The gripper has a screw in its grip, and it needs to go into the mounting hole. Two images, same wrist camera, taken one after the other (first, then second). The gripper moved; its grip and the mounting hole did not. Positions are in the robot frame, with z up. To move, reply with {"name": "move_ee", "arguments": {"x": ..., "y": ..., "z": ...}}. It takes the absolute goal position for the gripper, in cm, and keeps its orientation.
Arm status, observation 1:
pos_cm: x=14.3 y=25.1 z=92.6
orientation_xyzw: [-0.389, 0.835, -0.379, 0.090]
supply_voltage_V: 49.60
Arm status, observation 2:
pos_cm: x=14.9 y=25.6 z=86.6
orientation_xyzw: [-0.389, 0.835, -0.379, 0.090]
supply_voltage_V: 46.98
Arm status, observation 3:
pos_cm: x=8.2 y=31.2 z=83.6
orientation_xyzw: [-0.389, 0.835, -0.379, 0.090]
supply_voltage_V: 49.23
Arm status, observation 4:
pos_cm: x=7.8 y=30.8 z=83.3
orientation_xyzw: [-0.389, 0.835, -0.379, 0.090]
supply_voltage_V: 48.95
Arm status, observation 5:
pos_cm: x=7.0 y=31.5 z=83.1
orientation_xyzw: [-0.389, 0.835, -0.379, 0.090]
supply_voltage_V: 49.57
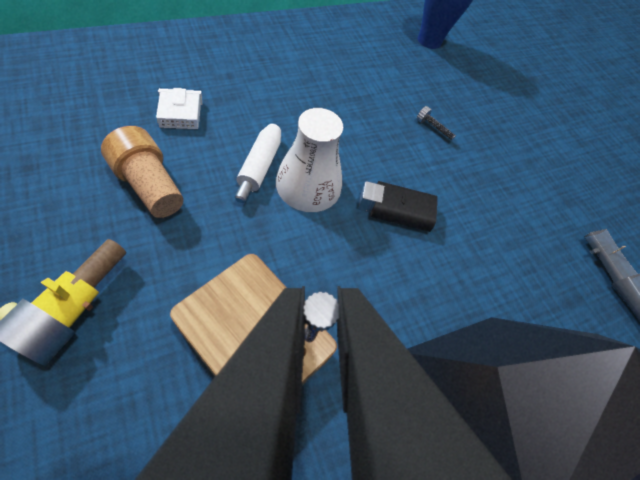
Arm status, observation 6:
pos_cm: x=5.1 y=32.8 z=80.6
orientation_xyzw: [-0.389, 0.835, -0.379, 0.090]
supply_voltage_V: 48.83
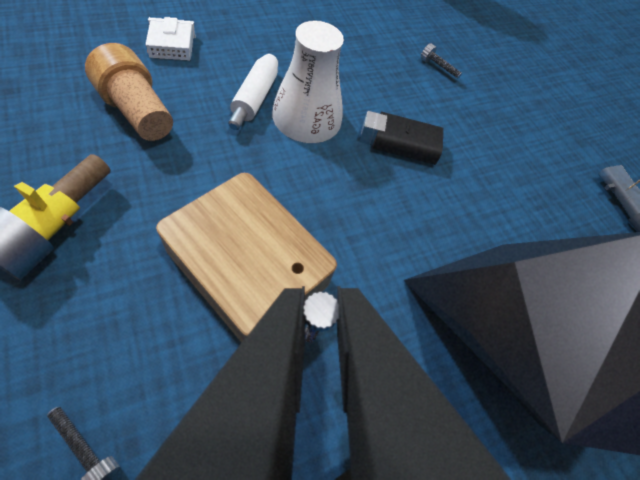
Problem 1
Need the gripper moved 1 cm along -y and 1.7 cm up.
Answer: {"name": "move_ee", "arguments": {"x": 5.1, "y": 31.8, "z": 82.3}}
